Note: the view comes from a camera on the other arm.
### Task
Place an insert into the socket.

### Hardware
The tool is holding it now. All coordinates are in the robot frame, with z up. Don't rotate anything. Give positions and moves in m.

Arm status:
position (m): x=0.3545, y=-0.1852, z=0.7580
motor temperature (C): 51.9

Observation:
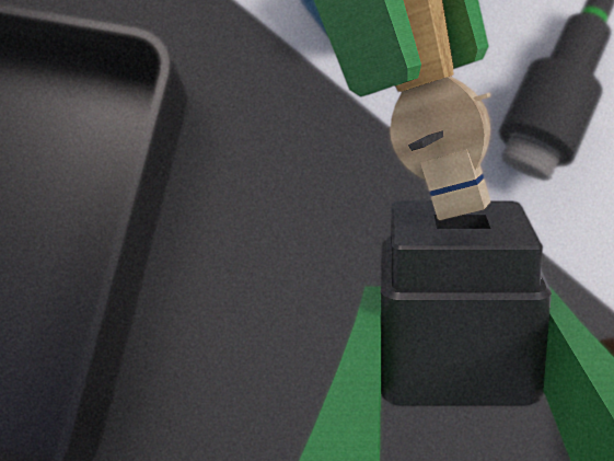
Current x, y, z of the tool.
x=0.3545, y=-0.1852, z=0.7580
